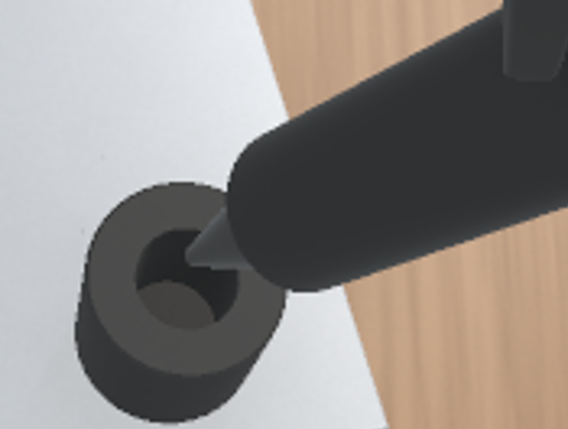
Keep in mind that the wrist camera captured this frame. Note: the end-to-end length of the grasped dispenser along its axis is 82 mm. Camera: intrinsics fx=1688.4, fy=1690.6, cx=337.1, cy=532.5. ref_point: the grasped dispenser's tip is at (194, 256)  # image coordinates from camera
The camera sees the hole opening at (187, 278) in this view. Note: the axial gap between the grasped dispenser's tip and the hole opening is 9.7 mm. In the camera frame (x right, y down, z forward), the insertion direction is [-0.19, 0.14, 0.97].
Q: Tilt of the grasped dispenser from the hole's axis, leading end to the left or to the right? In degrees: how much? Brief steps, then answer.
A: Leading end at (194, 256)
50 mm back along its center line: (510, 119)
If it were straight, that would be at (278, 34)
The difference has a component of 251.2 px to the right
At about 14.64 px/mm, that's 251.2 / 14.64 = 17.2 mm
Its tail end leans asin(17.2 / 50) = 20° that way, so its leading end points to the left
So: 20° left

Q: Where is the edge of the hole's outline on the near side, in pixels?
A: (169, 325)

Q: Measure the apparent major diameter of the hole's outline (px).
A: 105

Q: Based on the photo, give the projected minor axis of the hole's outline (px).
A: 99

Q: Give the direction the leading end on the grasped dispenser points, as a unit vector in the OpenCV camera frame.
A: [-0.52, 0.05, 0.85]

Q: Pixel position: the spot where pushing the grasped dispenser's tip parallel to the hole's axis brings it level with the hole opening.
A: (183, 285)
